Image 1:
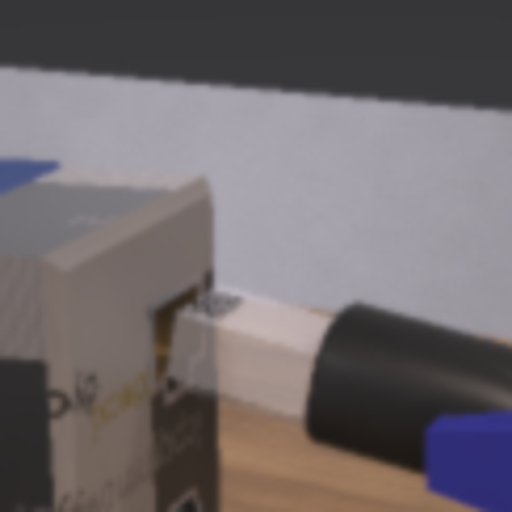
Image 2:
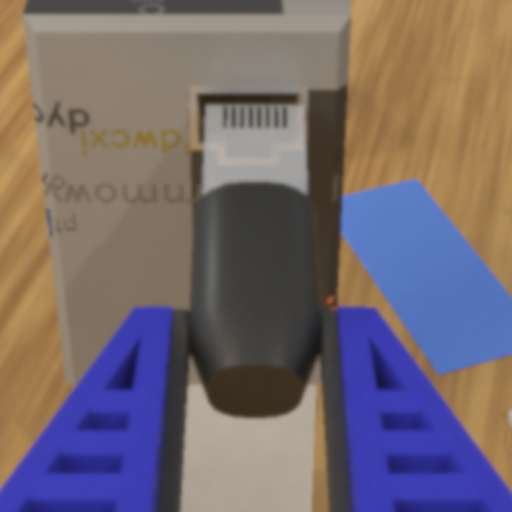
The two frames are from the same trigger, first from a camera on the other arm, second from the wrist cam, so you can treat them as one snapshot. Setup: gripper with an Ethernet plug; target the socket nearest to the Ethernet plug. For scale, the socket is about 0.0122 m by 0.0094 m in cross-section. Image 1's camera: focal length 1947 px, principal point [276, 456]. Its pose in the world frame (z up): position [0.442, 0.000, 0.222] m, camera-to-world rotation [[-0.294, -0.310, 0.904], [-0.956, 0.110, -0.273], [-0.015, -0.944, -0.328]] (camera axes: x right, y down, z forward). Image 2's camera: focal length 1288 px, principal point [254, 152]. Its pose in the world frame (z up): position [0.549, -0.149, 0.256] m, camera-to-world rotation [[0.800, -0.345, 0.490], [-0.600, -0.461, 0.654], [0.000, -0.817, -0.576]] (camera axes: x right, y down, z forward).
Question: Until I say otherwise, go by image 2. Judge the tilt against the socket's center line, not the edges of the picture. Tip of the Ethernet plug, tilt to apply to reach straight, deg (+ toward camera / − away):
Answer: -11.4°
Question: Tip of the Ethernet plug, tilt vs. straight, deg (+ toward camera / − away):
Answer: 11.4°
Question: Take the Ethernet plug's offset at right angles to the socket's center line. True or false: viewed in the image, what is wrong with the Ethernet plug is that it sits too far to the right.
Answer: True
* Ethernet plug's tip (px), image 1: [191, 329]
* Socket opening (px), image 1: [177, 331]
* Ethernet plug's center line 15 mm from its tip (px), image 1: [329, 370]
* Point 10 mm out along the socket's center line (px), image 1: [270, 338]
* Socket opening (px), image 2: [248, 118]
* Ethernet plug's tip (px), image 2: [255, 123]
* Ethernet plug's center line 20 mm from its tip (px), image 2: [254, 254]
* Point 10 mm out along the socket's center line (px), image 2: [247, 167]
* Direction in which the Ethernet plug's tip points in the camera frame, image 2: [0.00, -0.73, 0.69]
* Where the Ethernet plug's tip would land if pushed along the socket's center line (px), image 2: [255, 118]
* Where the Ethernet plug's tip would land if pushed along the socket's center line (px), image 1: [180, 328]
